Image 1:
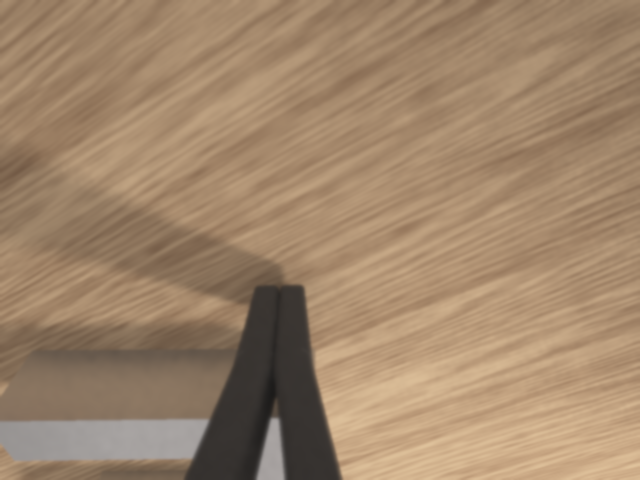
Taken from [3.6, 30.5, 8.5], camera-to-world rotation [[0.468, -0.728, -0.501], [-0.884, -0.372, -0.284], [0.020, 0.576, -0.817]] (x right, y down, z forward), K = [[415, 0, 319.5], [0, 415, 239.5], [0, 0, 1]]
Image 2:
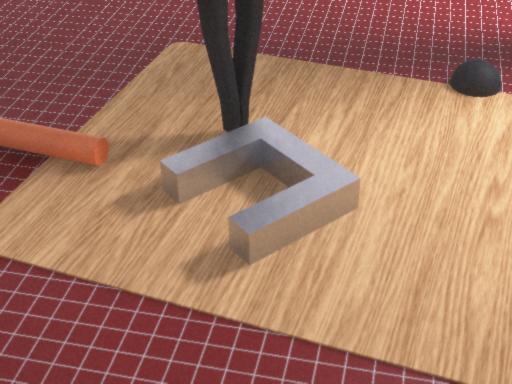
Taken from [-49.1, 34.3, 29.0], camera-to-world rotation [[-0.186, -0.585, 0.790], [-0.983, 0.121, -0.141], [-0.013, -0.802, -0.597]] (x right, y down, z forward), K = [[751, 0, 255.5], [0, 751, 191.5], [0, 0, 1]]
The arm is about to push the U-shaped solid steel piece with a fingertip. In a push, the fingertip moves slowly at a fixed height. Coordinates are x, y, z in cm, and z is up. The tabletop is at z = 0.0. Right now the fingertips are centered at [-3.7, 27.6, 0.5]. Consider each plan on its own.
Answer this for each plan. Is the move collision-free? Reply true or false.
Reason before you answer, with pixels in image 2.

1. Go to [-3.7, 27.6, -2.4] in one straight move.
Path of the gripper's tip: [235, 129] to [236, 162]
Height above the table: 0.5 cm to -2.4 cm
After 0.6 cm, a finger hits the table at [240, 139].
Answer: false

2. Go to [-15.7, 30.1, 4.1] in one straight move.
Path of the gripper's tip: [235, 129] to [225, 191]
Height above the table: 0.5 cm to 4.1 cm
After 2.2 cm, a finger hits the U-shaped solid steel piece at [233, 130].
Answer: false
